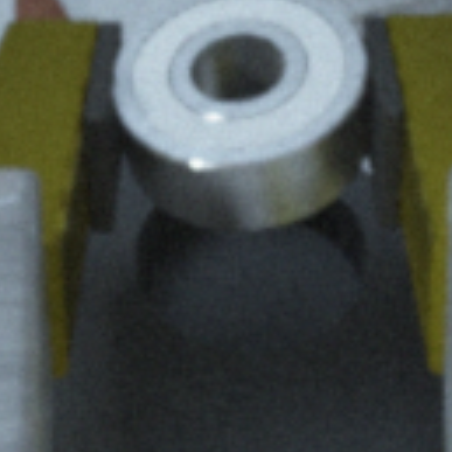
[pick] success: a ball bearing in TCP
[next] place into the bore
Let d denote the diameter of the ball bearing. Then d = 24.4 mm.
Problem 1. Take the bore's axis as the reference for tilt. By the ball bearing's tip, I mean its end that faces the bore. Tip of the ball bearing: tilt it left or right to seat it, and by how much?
Left by 6°
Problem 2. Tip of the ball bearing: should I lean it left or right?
Left.
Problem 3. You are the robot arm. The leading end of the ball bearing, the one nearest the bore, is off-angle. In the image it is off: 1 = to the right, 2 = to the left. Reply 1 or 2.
1
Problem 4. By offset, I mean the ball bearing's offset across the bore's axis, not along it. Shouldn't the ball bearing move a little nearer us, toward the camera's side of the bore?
No
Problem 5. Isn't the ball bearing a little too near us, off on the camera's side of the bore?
Yes
